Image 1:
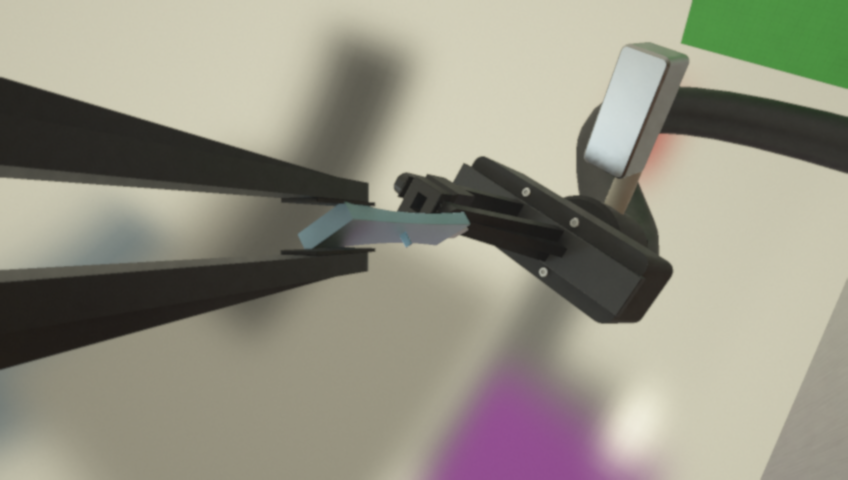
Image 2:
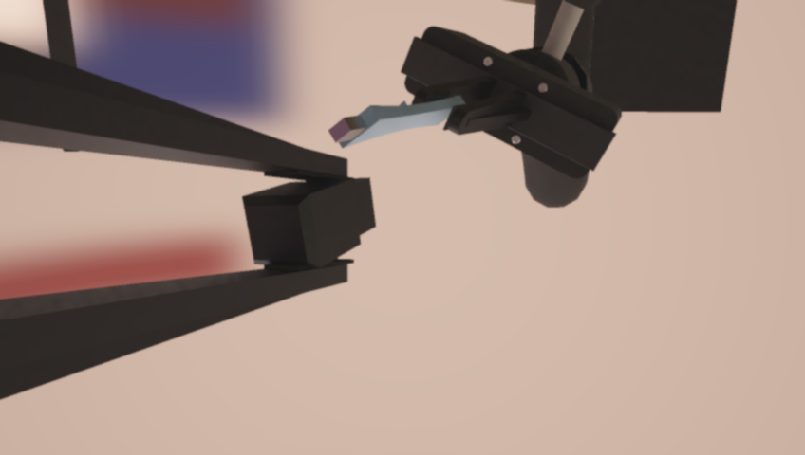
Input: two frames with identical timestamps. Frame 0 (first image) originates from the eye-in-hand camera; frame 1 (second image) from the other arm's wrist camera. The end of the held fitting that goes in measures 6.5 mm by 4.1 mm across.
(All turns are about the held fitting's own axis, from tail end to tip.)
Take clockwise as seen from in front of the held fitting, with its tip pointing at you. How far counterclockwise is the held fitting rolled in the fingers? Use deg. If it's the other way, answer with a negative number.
-31
